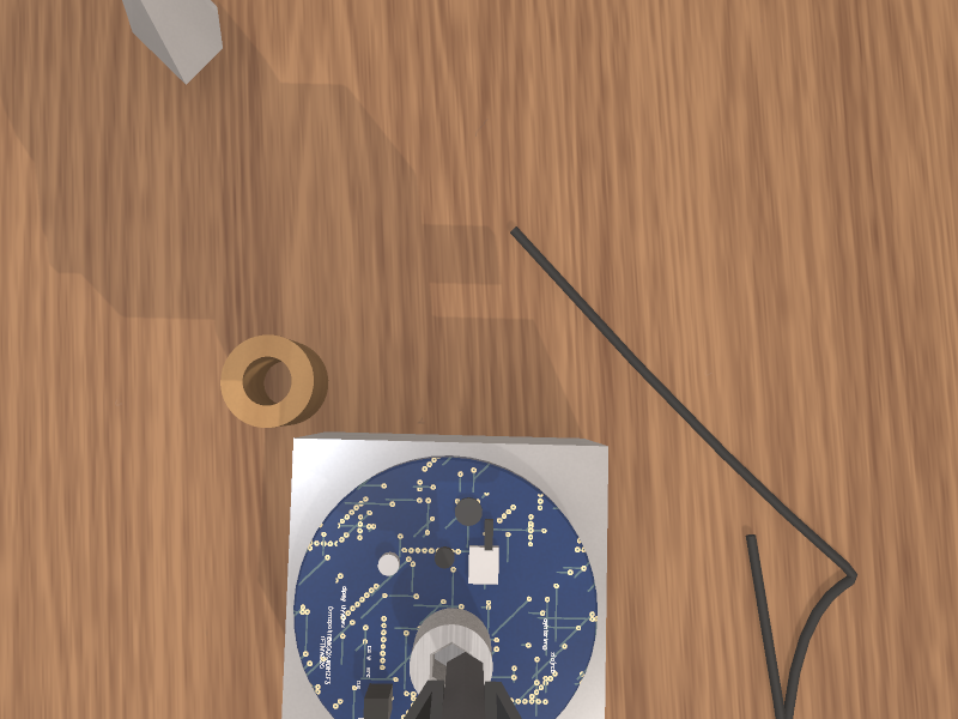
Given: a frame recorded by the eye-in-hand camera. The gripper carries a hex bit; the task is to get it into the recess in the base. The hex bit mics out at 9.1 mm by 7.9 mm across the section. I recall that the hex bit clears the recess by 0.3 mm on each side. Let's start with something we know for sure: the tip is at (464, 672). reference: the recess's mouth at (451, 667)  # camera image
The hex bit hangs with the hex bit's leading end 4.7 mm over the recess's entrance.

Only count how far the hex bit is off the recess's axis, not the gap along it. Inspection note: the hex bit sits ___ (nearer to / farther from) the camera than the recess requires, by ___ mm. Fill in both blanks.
Nearer to, 1 mm
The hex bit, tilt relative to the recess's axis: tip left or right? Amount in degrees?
0°
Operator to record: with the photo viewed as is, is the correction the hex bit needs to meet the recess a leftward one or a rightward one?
Leftward
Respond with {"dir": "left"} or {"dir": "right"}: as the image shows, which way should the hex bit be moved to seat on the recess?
{"dir": "left"}
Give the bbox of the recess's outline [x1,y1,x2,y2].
[432, 646, 469, 687]
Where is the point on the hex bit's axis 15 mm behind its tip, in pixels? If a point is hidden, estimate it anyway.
(463, 702)
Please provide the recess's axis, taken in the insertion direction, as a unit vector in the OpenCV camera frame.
[-0.01, 0.06, 1.00]
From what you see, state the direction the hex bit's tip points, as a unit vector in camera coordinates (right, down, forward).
[-0.01, 0.07, 1.00]
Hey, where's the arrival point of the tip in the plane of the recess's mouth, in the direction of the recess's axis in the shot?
(465, 663)
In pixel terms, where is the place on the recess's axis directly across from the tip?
(450, 675)
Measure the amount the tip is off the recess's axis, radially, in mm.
3 mm
